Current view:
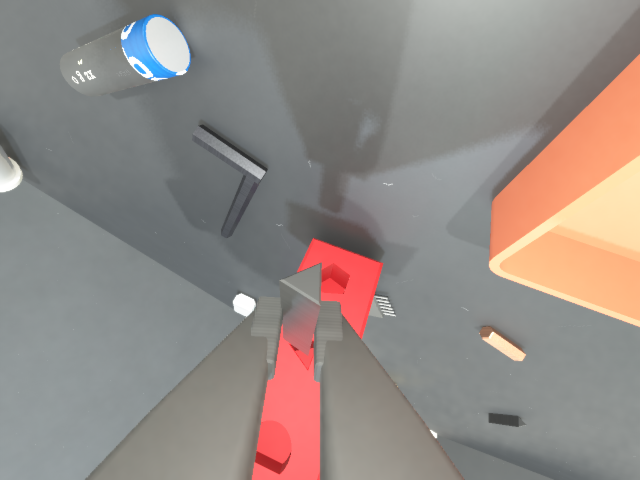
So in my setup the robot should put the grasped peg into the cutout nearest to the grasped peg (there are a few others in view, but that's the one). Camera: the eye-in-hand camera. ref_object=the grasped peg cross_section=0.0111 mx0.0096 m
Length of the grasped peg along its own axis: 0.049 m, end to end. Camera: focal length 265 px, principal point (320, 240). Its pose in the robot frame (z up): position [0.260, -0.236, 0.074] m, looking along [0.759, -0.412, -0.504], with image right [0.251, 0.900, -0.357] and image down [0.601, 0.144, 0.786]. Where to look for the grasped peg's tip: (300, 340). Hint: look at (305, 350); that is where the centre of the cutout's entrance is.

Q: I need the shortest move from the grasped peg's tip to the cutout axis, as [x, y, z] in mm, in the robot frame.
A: [0.9, 2.6, 1.4]
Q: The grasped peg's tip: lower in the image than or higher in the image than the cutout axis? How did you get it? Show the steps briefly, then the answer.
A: Tip at (300, 340), cutout at (305, 350)
Gap along the axis ≈ 8.8 mm
Pushed straight in, it lands at (300, 344)
Its miss has a component of 6.2 px up in the image
Scale that way ≈ 2.66 px/mm
Offset = 6.2 / 2.66 = 2.3 mm
Final answer: Higher
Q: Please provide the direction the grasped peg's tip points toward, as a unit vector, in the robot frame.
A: [0.94, -0.33, 0.08]
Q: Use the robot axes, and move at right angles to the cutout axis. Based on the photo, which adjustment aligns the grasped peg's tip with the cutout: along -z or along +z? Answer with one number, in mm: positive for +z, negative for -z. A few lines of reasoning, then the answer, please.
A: Move right ≈ 2.1 mm, along [0.31, 0.88, -0.36]
Move down in the image ≈ 2.3 mm, along [0.12, 0.34, 0.93]
z: 2.1 × -0.36 + 2.3 × 0.93 = 1.4 mm
Final answer: 1.4
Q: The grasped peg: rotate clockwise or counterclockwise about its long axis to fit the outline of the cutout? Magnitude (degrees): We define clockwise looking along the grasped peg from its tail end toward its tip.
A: Clockwise, 19°
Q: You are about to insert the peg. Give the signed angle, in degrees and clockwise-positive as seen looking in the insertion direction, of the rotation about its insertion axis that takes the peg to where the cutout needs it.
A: +19°
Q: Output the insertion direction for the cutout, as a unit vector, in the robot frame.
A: [0.94, -0.33, 0.00]
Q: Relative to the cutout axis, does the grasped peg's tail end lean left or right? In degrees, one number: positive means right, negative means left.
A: 2
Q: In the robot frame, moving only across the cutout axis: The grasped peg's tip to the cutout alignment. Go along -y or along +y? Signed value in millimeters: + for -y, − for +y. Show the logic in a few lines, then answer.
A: Move right ≈ 2.1 mm, along [0.31, 0.88, -0.36]
Move down in the image ≈ 2.3 mm, along [0.12, 0.34, 0.93]
y: 2.1 × 0.88 + 2.3 × 0.34 = 2.6 mm
Final answer: -2.6
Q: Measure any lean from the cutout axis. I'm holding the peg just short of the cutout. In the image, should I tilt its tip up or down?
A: Up
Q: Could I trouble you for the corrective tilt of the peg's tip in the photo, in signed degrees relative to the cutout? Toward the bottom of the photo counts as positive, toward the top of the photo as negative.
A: -4°
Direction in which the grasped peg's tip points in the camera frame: [-0.09, 0.58, 0.81]
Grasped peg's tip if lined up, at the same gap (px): (305, 346)
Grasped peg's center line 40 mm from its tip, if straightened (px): (300, 308)
